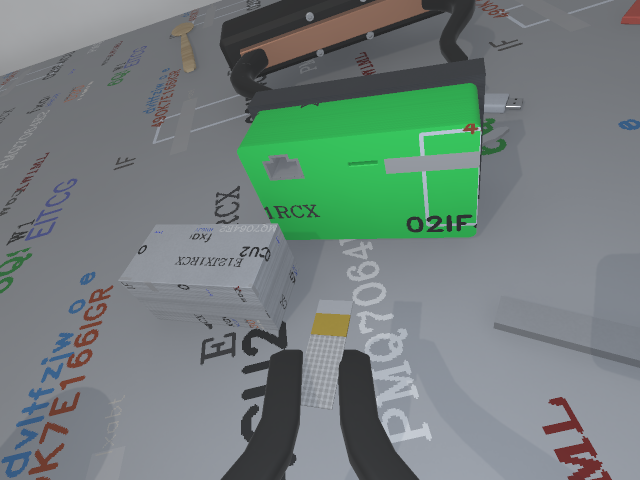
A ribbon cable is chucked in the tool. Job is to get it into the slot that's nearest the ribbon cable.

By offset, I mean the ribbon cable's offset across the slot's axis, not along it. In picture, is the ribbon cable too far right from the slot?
Yes

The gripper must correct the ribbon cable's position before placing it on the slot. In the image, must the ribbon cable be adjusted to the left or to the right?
To the left

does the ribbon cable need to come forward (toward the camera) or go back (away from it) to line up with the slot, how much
forward, 2 mm

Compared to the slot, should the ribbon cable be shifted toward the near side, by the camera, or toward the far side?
Toward the near side, 2 mm.

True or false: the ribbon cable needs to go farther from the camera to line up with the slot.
False

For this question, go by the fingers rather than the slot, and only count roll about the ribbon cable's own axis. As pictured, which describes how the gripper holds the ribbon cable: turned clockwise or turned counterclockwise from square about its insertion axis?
It's held turned counterclockwise from square.
